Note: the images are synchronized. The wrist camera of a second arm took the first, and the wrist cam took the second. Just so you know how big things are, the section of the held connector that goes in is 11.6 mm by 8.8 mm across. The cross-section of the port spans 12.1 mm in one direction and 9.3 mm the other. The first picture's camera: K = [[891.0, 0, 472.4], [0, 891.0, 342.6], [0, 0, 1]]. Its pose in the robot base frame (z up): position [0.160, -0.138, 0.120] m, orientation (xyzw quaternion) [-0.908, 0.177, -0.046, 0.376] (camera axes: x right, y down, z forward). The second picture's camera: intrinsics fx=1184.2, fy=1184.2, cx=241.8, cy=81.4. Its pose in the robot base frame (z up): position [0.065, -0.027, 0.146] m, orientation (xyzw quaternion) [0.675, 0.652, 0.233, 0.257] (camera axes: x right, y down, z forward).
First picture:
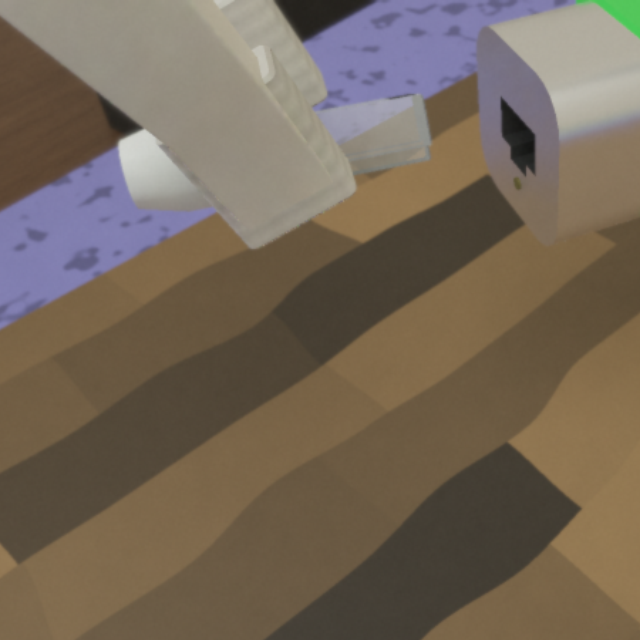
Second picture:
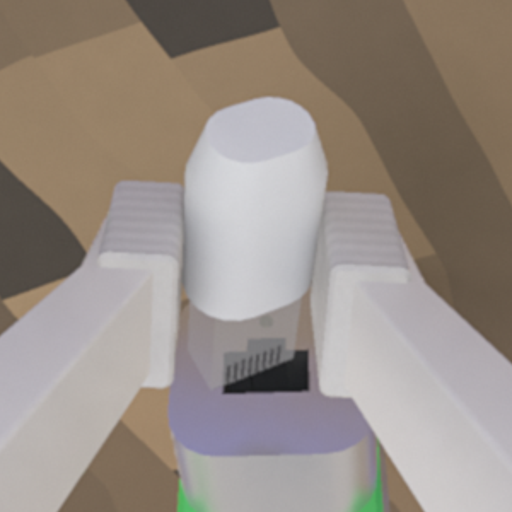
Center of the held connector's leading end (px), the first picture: (421, 118)
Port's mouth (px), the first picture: (517, 135)
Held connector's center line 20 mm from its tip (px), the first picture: (275, 146)
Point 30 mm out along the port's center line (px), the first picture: (325, 189)
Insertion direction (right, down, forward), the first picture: [0.92, -0.31, 0.24]
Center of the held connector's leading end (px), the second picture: (240, 355)
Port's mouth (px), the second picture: (266, 371)
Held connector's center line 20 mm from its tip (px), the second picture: (249, 249)
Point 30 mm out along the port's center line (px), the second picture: (249, 226)
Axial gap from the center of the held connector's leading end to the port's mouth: 15.5 mm
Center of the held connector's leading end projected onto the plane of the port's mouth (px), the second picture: (249, 425)
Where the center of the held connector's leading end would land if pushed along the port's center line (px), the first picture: (523, 90)
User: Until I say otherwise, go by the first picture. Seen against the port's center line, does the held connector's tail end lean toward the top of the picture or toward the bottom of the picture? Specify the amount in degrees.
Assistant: 4° up
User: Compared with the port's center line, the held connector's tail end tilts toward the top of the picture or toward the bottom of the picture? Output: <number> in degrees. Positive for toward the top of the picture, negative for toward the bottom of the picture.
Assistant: 4
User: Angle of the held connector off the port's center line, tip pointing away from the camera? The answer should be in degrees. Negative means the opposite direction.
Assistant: -7
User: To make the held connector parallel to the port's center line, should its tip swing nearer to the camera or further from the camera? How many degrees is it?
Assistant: 7° further
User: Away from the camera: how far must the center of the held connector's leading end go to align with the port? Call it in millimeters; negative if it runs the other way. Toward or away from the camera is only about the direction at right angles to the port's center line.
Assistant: 6.5
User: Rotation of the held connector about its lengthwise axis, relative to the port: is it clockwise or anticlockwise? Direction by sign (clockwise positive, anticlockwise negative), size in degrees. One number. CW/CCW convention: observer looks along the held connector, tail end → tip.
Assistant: -28
